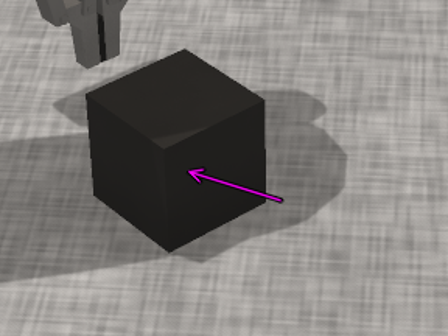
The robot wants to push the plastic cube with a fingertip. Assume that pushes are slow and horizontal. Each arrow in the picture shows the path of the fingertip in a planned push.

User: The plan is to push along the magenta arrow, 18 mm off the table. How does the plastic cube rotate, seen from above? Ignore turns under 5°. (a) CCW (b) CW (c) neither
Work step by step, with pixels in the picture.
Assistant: The push goes from (280, 200) to (189, 171).
In the picture, it goes mostly left.
The center of mass is at (177, 148). Projected to the push's height, it's at (178, 167).
The push's line passes through the center of mass.
Pushing left, through the center of mass, slides it with almost no turn.
Answer: c
